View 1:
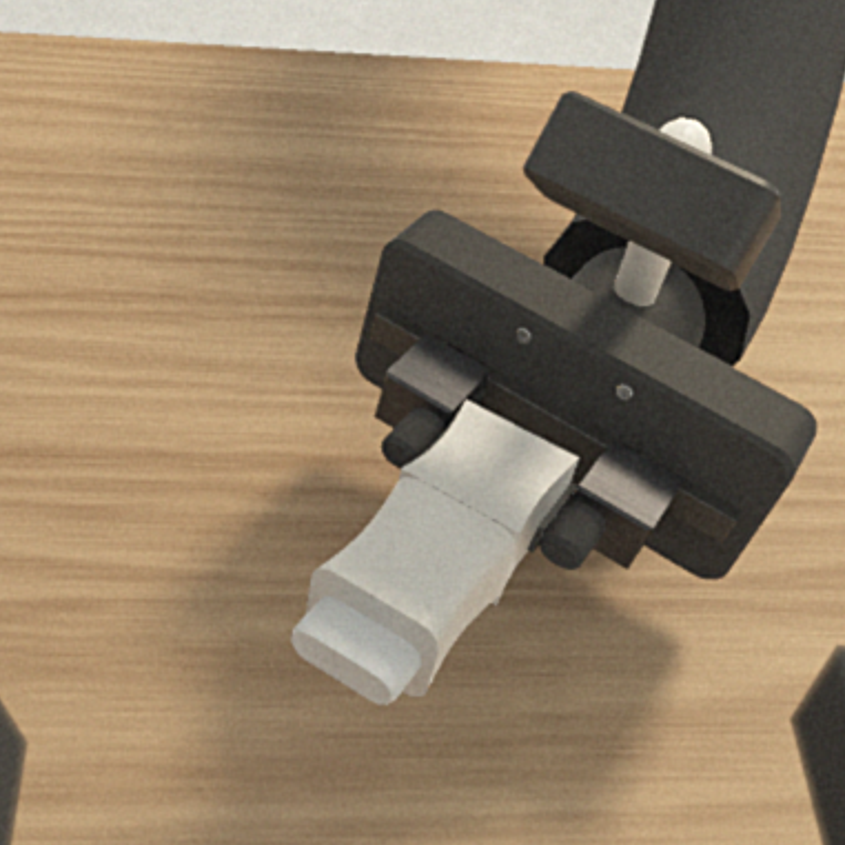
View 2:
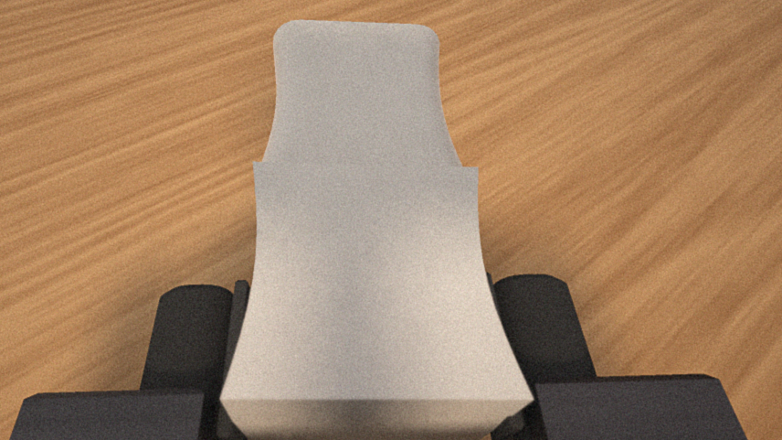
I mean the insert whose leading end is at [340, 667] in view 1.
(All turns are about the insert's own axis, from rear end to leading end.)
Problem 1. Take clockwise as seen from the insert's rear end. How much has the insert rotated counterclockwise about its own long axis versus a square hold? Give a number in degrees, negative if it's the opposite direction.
-4

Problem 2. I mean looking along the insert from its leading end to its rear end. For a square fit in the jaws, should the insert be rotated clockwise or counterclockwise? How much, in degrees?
clockwise, 4°

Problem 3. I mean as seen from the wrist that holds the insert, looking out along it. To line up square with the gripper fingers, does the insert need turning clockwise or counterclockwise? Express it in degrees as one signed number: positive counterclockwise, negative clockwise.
4

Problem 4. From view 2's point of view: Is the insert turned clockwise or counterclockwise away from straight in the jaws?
clockwise
